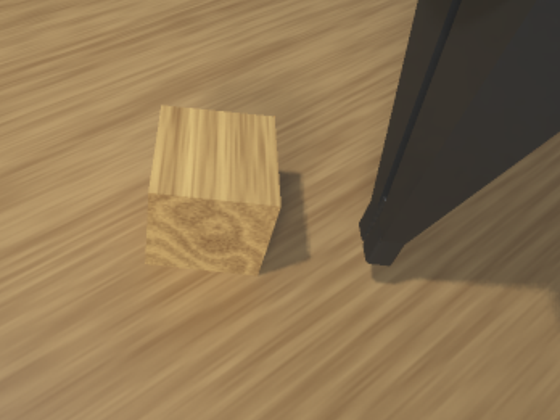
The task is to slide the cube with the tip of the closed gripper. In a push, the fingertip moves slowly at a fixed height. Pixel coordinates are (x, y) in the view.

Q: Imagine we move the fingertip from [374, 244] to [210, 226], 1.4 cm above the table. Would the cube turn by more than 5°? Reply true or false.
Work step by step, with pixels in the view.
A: In the view, it goes mostly left.
The center of mass is at [209, 190]. Projected to the push's height, it's at [208, 198].
The push's line passes below the center of mass.
Pushing left, below the center of mass, turns it clockwise.
Answer: true
